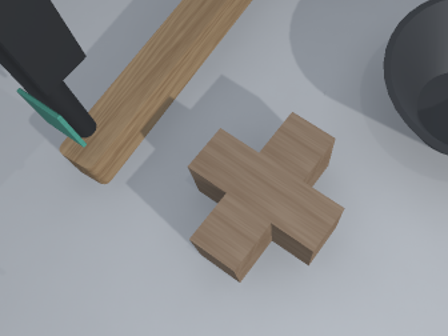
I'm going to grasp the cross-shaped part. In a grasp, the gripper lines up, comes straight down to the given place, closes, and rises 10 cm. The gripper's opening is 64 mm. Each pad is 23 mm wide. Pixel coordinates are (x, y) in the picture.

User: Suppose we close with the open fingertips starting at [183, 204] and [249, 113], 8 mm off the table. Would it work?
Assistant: Yes
